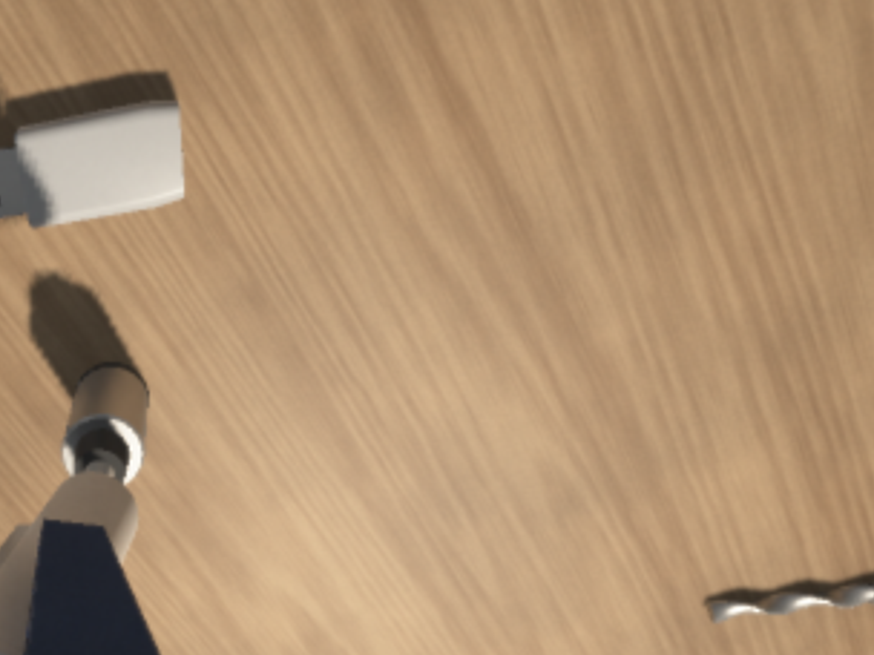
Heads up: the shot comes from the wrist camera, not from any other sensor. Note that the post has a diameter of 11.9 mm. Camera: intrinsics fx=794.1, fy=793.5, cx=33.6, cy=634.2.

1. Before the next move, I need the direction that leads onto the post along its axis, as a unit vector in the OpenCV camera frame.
[0.14, -0.62, 0.77]

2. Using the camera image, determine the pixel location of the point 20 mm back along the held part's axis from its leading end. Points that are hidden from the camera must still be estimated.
(65, 564)

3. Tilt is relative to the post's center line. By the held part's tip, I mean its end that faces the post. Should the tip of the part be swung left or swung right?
It should be swung left.

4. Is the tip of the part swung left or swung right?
It's swung right.

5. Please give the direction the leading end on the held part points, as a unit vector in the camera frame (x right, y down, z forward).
[0.28, -0.51, 0.81]

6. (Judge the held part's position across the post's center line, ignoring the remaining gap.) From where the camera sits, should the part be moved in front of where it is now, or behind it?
behind

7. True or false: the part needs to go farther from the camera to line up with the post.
True

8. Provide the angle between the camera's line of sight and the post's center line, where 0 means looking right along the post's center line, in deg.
28.2

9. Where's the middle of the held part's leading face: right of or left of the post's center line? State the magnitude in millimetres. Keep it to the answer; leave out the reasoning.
0 mm

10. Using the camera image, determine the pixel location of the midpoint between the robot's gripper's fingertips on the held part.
(55, 604)

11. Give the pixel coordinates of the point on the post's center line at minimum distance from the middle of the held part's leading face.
(87, 545)

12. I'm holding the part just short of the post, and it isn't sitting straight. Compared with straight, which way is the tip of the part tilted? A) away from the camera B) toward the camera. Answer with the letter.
A

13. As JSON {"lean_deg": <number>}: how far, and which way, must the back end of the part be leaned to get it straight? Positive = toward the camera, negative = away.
{"lean_deg": -5.6}

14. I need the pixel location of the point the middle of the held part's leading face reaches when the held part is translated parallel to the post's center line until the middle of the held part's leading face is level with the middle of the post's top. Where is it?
(103, 458)

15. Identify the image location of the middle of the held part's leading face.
(94, 514)

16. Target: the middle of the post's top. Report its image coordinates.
(96, 487)
